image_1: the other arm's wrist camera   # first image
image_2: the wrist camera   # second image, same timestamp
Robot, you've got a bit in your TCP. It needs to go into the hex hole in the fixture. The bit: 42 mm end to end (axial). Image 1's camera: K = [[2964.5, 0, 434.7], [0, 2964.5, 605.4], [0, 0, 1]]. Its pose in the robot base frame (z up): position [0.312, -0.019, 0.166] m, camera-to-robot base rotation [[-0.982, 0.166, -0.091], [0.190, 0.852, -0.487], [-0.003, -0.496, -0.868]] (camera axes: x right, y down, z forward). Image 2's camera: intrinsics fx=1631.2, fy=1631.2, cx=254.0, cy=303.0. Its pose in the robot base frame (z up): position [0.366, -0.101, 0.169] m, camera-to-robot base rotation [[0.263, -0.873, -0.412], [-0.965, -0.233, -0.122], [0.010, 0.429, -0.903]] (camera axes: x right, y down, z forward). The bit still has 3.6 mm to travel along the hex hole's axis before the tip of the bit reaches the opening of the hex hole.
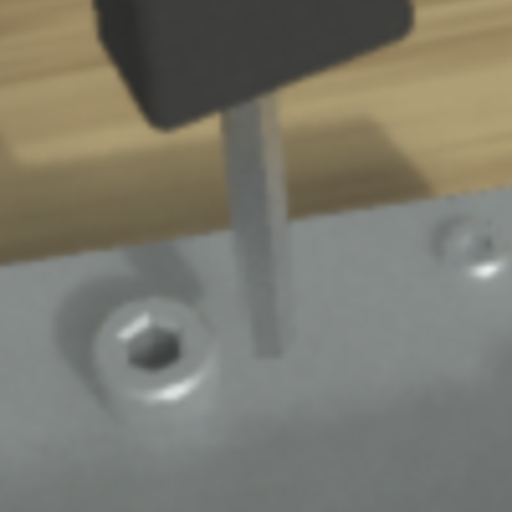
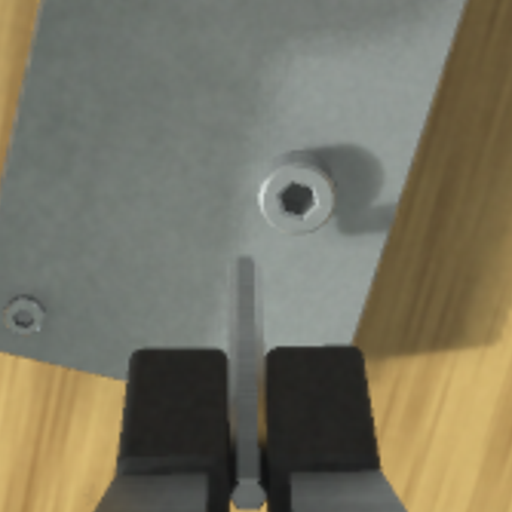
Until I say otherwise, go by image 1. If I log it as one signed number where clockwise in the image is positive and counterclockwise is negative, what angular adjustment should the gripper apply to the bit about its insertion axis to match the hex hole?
16°
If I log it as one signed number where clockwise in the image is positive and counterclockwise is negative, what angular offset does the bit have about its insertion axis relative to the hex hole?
-16°
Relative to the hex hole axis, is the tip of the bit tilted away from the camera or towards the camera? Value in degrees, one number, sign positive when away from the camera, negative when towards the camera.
0
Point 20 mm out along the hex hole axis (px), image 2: [305, 285]
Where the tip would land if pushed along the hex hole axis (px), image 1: [273, 374]
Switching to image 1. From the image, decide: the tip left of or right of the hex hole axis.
Right
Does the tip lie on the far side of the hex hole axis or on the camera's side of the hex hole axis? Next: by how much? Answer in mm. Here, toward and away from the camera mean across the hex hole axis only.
3.2 mm to the camera's side
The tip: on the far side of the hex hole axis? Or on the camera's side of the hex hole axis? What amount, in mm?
3.2 mm to the camera's side
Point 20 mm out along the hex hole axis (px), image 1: [120, 134]
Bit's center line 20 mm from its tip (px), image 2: [246, 361]
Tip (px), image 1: [269, 340]
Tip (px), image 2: [245, 267]
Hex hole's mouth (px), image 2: [297, 200]
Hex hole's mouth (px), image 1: [152, 344]
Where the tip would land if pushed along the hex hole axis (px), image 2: [245, 253]
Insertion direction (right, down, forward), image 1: [0.00, 0.50, 0.87]
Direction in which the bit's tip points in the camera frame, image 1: [0.00, 0.50, 0.87]
